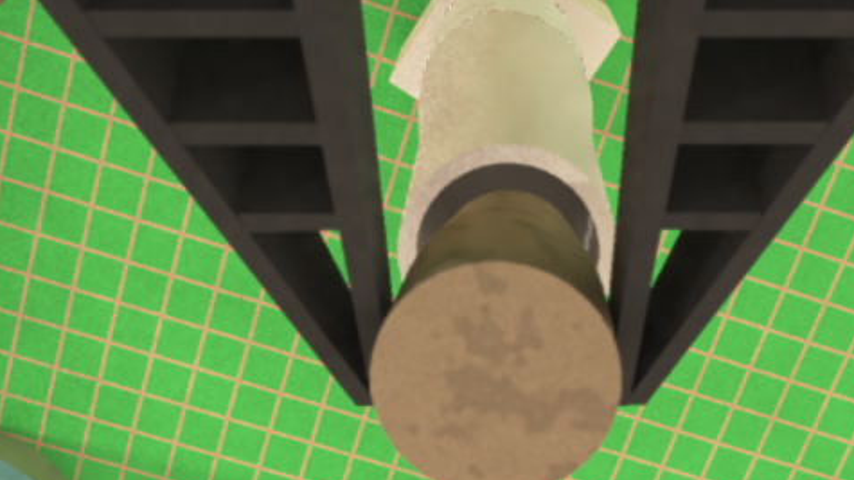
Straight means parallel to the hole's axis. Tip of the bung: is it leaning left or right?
Right.
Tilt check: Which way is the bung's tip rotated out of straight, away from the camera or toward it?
The tip is rotated 2° away from the camera.
